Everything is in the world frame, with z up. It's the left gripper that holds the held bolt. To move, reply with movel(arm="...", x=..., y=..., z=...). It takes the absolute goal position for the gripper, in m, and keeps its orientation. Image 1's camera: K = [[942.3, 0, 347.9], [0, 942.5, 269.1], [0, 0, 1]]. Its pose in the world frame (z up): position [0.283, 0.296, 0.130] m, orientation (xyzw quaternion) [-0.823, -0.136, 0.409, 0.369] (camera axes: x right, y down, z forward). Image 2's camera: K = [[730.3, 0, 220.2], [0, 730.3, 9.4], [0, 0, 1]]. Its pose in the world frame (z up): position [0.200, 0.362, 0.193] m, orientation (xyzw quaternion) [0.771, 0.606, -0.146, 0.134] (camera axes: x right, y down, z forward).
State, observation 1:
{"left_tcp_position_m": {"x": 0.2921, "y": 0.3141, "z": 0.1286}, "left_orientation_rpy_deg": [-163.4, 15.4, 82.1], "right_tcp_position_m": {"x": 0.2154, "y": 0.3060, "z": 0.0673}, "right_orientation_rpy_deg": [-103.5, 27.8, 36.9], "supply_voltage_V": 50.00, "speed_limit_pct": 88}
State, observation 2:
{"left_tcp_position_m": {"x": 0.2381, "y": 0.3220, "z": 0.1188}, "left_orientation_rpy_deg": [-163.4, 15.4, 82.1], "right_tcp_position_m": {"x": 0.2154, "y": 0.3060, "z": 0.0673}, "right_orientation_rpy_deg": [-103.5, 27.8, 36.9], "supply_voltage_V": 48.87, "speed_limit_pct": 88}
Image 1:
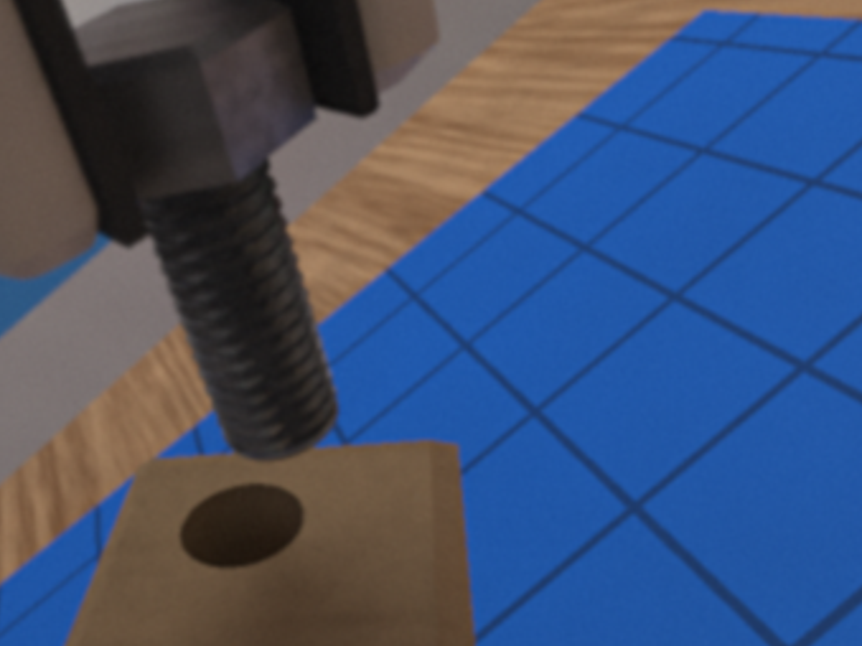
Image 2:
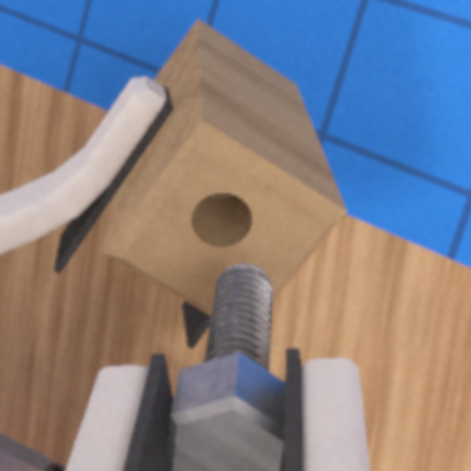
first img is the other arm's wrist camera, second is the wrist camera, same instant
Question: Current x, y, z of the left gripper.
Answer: {"x": 0.2381, "y": 0.3220, "z": 0.1188}
